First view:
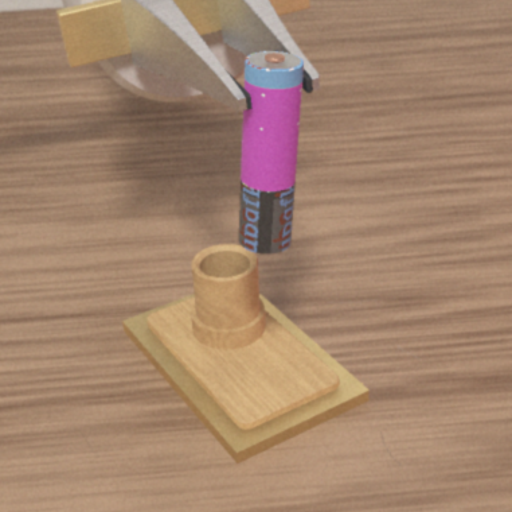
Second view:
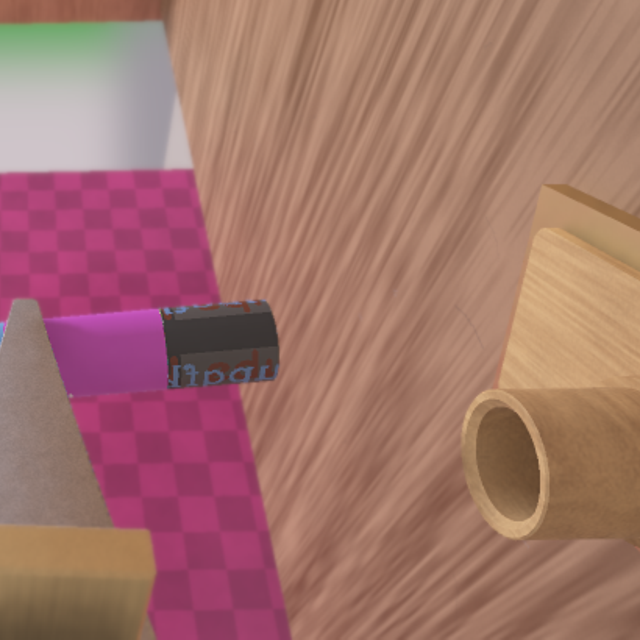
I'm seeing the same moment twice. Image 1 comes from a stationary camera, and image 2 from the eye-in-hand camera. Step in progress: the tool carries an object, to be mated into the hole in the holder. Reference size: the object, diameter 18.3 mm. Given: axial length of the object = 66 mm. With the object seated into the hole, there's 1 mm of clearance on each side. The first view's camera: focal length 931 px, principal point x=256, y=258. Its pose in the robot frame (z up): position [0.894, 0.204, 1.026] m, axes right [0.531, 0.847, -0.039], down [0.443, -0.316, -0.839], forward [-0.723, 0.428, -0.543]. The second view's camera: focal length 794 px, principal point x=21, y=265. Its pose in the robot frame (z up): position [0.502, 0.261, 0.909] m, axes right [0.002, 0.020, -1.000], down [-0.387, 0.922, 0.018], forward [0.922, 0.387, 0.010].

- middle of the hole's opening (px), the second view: x=499, y=463
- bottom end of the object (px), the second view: x=269, y=339
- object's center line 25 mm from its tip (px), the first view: x=268, y=176
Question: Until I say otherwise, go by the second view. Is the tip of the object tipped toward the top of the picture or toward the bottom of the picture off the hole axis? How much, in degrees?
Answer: 4° up
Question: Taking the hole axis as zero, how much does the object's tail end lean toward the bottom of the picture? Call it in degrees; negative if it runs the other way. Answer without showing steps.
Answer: 4
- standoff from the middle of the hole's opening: 30.9 mm
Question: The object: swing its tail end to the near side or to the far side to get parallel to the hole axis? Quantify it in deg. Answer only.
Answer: 3° to the near side
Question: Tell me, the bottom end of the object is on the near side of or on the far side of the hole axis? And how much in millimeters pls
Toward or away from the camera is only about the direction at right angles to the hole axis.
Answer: 30.5 mm to the far side
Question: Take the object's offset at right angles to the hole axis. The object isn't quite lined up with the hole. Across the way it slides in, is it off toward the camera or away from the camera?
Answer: away
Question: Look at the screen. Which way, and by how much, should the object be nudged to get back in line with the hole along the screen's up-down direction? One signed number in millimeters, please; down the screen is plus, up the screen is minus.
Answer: +25.1 mm
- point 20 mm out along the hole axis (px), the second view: x=388, y=464
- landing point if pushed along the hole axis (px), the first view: x=267, y=313
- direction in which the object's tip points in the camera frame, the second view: [0.99, -0.09, -0.06]
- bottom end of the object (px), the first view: x=264, y=241
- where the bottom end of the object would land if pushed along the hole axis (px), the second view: x=407, y=337
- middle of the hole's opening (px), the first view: x=224, y=261
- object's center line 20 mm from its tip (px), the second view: x=179, y=347
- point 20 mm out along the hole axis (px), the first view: x=221, y=217
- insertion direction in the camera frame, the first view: [0.04, 0.84, 0.54]
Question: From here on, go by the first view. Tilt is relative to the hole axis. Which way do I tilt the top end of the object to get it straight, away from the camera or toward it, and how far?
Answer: Toward the camera, 2 degrees
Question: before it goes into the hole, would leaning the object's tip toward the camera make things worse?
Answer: yes
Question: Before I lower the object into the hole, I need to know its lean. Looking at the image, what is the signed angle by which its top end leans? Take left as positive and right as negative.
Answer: -5°
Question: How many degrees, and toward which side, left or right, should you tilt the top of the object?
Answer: 5 degrees, left
